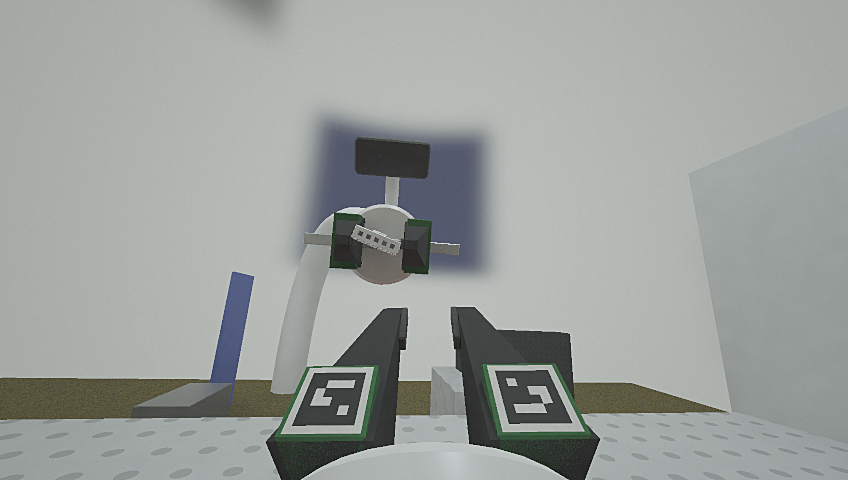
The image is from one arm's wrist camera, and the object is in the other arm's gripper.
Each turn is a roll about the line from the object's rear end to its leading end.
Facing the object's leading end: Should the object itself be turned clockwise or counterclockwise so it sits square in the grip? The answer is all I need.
counterclockwise

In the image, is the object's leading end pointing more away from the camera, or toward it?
toward

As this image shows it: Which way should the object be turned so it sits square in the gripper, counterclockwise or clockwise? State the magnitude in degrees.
18° counterclockwise

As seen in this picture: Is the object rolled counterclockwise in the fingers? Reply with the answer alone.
no

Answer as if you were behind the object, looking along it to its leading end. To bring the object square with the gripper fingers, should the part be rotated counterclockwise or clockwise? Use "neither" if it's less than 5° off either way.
clockwise
